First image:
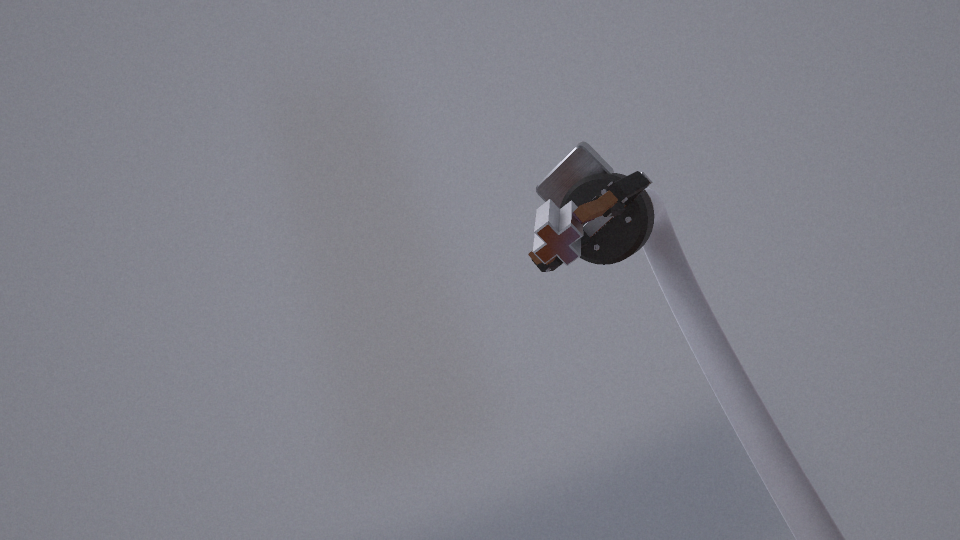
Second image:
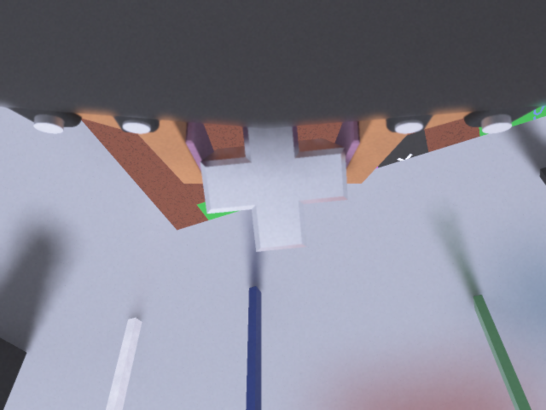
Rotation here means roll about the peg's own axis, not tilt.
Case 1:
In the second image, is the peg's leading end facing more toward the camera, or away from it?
away
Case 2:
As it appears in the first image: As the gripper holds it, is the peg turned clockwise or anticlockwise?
clockwise
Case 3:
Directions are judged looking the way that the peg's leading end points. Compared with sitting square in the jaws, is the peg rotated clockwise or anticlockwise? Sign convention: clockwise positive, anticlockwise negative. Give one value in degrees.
-6
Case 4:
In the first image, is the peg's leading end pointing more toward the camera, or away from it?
toward
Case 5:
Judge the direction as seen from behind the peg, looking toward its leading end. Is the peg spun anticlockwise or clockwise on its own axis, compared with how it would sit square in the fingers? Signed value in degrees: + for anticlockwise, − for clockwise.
6
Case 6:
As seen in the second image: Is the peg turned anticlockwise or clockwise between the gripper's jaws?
anticlockwise
